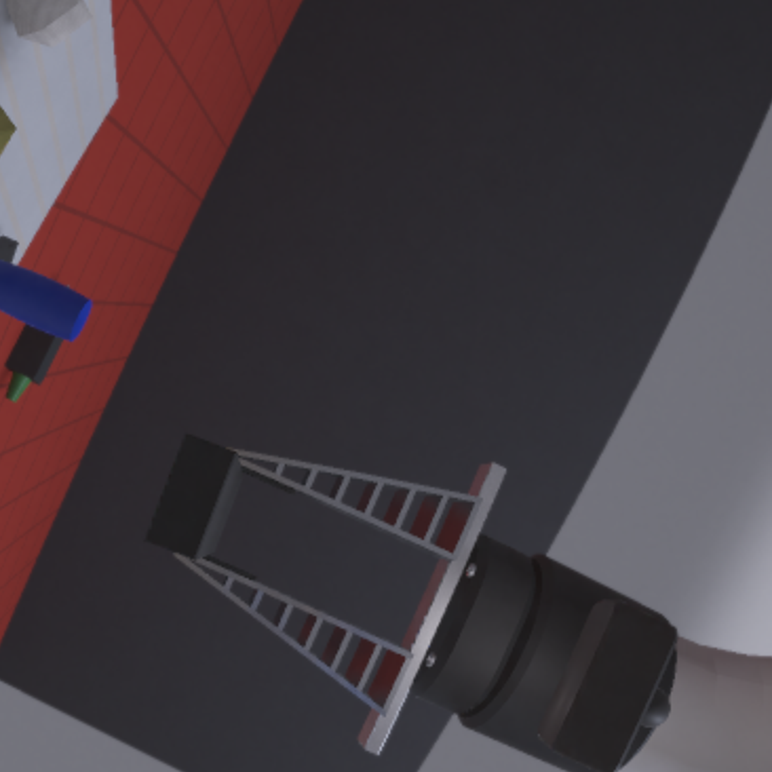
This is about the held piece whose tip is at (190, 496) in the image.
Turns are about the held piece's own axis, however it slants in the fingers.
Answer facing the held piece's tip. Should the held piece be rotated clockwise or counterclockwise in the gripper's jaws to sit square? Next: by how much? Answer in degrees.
clockwise, 2.9°
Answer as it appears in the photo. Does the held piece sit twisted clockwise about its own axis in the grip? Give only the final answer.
no
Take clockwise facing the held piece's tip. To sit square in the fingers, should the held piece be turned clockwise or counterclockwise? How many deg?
clockwise, 2.9°
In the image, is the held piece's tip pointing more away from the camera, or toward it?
toward
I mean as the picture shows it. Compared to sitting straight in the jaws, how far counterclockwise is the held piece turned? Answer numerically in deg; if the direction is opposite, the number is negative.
2.9
